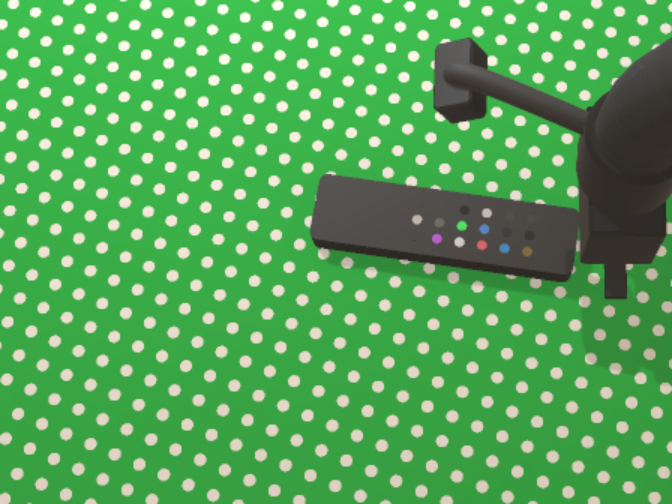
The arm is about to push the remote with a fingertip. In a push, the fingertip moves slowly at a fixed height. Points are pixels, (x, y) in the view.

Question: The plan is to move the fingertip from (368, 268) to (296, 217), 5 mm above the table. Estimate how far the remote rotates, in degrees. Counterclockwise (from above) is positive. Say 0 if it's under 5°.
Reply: -10
